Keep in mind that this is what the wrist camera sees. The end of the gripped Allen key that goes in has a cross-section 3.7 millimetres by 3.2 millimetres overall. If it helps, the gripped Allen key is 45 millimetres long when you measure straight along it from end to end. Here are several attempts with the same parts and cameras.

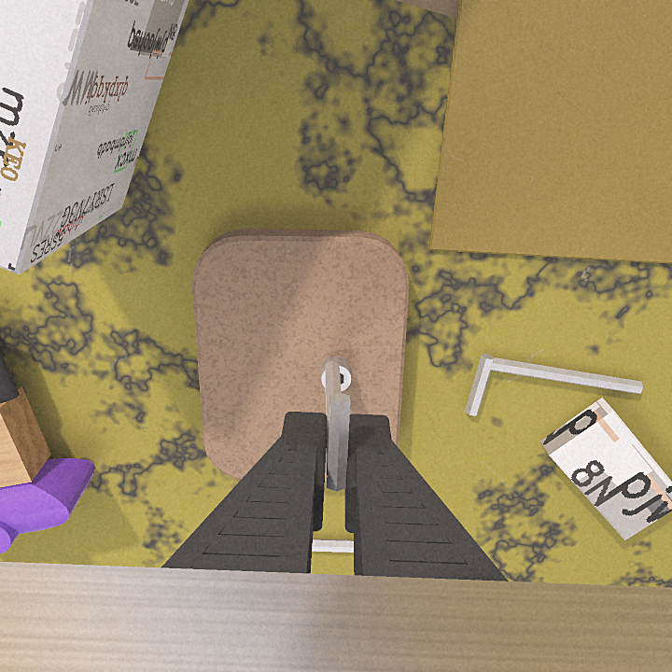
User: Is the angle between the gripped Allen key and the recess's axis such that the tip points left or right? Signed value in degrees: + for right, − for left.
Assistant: 0
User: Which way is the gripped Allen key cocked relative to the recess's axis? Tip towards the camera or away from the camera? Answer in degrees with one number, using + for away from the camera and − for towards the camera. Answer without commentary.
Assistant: 0
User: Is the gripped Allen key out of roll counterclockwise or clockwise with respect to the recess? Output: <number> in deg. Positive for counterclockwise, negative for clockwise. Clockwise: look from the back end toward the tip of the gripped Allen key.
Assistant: -1
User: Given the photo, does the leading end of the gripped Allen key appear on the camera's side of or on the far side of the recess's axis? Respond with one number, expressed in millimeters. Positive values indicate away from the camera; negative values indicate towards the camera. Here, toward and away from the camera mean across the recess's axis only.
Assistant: -4.5
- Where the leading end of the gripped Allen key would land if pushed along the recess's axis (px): (331, 362)

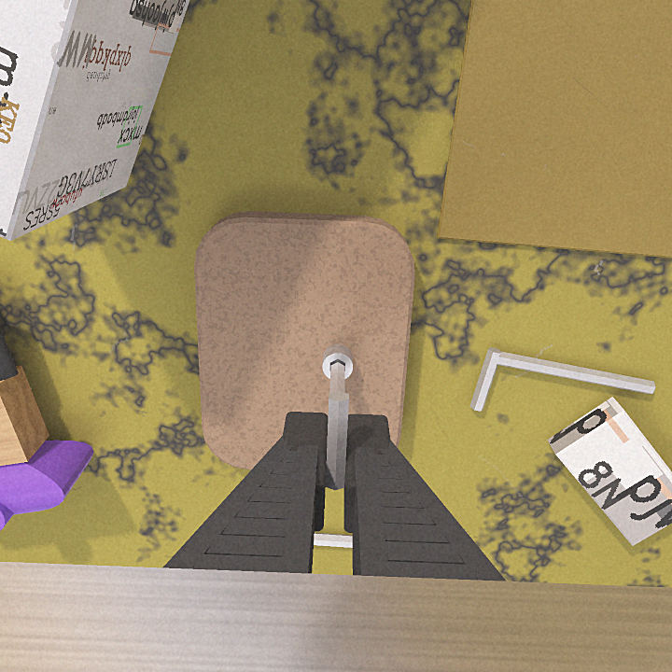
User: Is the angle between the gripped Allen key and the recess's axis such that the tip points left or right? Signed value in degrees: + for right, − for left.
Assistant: 0
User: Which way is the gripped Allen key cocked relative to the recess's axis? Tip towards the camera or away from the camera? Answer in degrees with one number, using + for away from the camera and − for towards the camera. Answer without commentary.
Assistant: 0
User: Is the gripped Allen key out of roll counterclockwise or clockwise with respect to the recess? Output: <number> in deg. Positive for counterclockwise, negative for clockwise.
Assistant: 0
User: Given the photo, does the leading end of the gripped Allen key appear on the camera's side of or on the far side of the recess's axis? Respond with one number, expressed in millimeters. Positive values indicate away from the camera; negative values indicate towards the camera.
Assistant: 0.0
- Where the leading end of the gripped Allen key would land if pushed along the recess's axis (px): (337, 367)

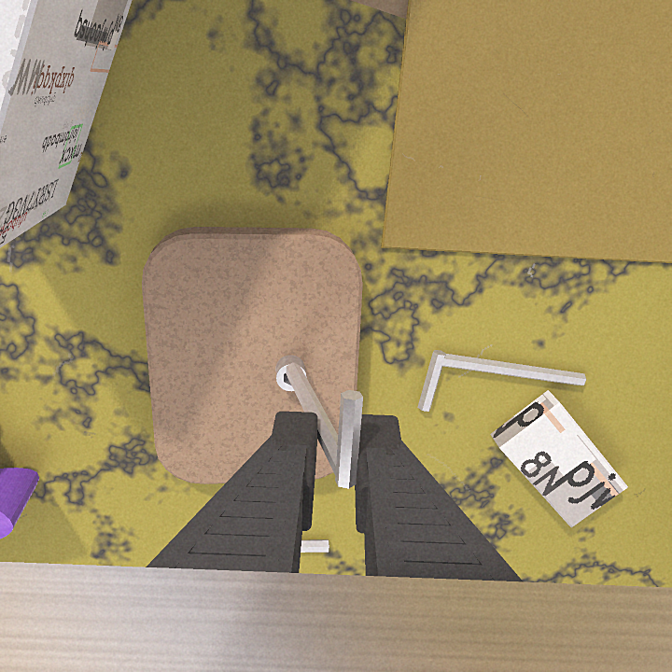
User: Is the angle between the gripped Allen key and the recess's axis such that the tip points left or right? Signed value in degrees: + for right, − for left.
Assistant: -9
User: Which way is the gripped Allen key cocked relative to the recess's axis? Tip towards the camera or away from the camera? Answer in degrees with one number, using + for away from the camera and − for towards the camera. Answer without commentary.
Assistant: -1
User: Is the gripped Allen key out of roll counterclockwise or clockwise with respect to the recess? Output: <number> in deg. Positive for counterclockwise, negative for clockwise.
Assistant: -1
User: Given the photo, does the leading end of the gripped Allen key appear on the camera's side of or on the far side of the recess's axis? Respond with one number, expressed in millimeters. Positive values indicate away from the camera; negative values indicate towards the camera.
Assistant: -3.8
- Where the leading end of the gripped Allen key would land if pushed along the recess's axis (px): (291, 363)

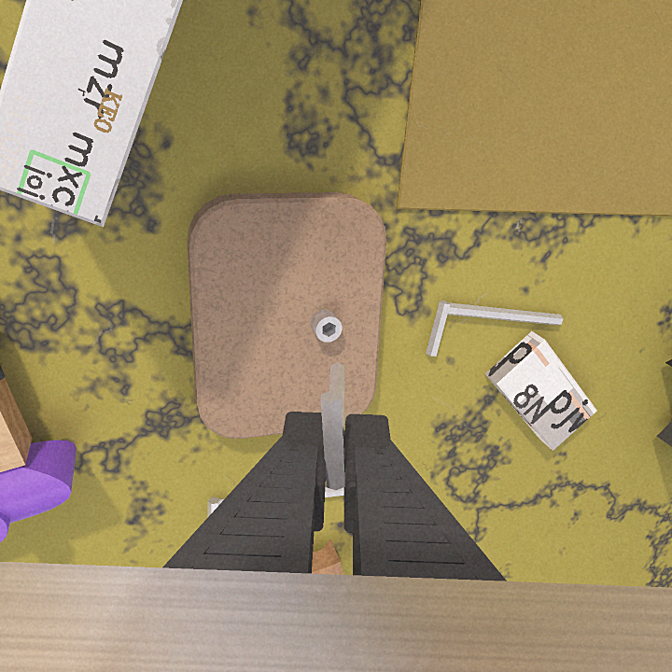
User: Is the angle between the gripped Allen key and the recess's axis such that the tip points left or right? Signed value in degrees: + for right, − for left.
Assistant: 18
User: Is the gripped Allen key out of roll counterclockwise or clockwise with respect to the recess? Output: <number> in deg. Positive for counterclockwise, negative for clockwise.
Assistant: 5
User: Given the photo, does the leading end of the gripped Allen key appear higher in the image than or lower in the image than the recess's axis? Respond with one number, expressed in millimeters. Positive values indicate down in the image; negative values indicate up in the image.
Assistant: 1.6
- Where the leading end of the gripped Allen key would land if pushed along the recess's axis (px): (314, 336)

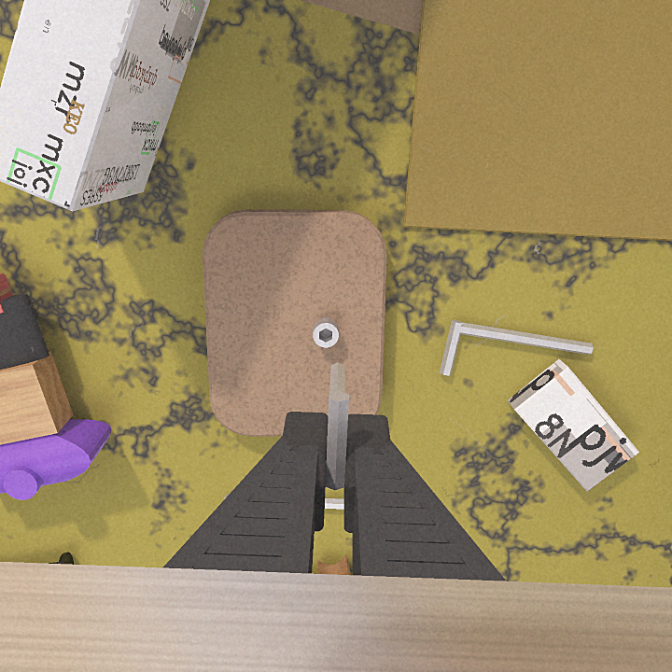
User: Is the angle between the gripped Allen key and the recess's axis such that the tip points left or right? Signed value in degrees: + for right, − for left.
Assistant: 3
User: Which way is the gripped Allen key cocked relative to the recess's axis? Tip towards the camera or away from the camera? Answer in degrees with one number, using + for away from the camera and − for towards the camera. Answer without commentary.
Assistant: -5
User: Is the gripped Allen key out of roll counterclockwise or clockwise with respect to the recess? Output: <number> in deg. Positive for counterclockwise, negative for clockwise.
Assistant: -1
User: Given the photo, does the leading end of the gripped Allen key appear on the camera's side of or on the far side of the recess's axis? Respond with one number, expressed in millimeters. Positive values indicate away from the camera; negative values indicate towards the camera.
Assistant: -0.5
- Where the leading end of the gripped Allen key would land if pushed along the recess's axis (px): (333, 332)

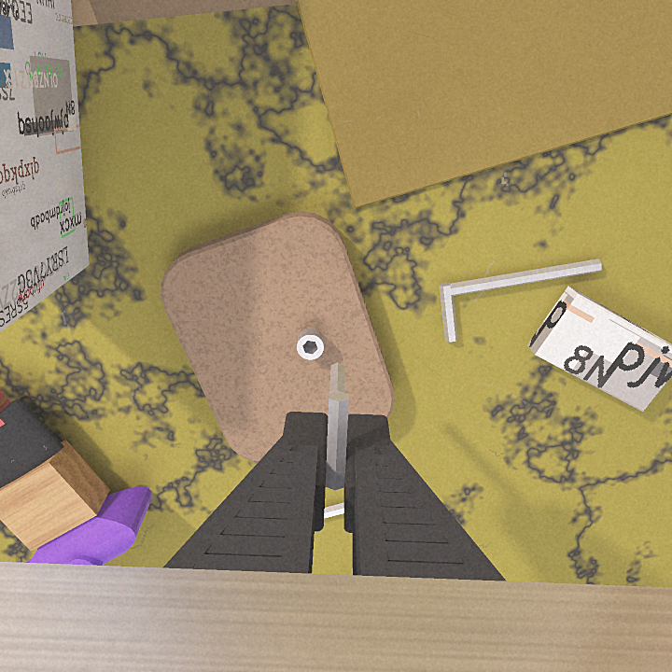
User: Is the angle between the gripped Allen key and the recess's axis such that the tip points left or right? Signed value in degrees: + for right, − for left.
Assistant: 2
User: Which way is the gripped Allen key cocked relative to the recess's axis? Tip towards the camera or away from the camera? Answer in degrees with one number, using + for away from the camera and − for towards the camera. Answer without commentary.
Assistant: -1
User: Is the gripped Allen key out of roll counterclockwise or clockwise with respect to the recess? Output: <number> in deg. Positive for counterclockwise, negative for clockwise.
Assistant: -21
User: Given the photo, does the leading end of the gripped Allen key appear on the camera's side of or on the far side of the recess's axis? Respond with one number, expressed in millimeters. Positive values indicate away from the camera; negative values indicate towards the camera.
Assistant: -3.0
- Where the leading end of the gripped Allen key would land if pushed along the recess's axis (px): (335, 336)

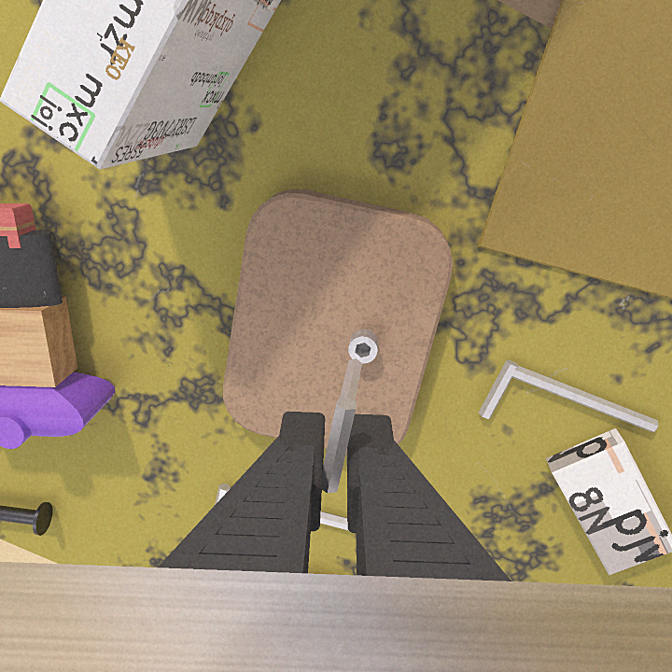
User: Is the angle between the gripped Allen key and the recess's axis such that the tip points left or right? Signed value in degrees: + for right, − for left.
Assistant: 2
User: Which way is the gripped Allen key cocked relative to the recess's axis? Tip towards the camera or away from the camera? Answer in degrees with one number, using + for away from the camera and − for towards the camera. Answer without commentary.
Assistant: -4
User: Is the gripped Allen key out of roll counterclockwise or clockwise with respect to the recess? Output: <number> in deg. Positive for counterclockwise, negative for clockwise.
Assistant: 1
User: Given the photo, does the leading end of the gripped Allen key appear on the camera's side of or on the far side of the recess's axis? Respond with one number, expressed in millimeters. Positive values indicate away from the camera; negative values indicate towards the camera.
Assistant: 0.0
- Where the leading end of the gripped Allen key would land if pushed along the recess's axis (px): (357, 349)

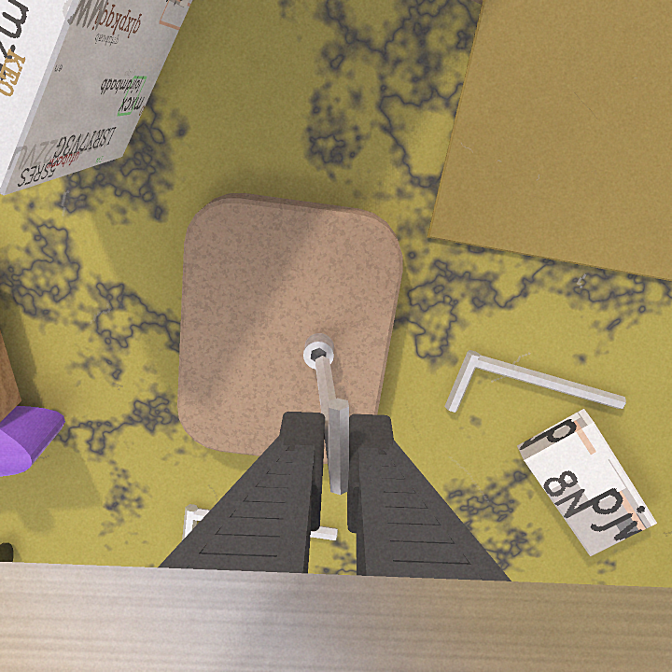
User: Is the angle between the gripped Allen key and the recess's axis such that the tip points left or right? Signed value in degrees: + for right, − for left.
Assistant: -6
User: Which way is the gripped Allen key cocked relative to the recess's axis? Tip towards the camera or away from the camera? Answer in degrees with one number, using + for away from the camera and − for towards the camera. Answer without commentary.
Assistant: -3
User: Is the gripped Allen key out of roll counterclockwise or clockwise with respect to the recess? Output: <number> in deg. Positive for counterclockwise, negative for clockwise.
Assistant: 8
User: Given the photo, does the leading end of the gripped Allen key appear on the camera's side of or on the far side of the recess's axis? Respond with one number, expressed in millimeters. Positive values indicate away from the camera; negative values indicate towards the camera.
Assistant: 0.2
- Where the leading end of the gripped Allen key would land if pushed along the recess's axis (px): (322, 356)
